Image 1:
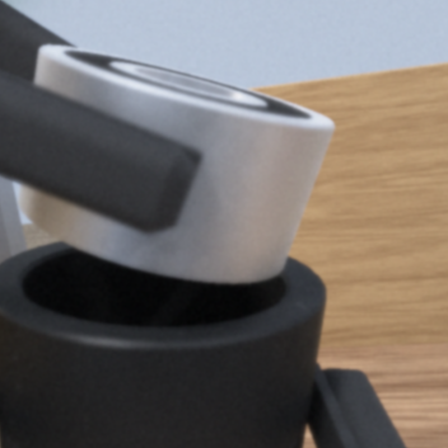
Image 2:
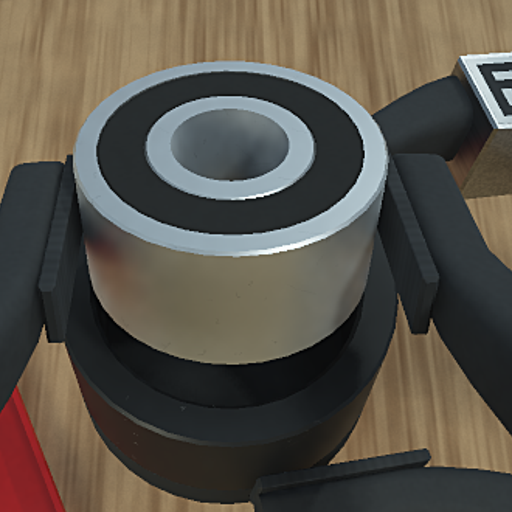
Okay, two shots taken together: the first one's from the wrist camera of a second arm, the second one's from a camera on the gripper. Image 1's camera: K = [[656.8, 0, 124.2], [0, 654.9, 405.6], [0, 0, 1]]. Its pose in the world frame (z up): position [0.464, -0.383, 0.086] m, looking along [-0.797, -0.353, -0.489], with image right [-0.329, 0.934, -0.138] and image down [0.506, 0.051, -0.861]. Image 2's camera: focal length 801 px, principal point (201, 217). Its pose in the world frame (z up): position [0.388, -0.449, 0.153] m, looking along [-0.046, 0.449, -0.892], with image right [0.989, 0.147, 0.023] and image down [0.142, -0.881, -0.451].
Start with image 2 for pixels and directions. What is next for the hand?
Tilt the held ball bearing's rear end 13° nearer to the camera, pivoting on its leading end. Then guide it straight in.
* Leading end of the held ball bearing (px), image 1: (153, 226)
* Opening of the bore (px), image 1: (153, 275)
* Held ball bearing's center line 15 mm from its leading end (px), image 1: (186, 95)
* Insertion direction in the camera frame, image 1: [0.00, 0.87, 0.49]
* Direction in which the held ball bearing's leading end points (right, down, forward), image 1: [-0.22, 0.83, 0.51]
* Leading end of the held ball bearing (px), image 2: (228, 252)
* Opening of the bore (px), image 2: (226, 277)
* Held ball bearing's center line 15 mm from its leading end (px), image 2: (229, 152)
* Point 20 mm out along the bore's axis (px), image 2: (229, 182)
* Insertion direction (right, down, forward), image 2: [0.01, 0.57, 0.82]
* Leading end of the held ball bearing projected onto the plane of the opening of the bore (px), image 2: (227, 278)
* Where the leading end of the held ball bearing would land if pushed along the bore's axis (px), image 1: (152, 275)
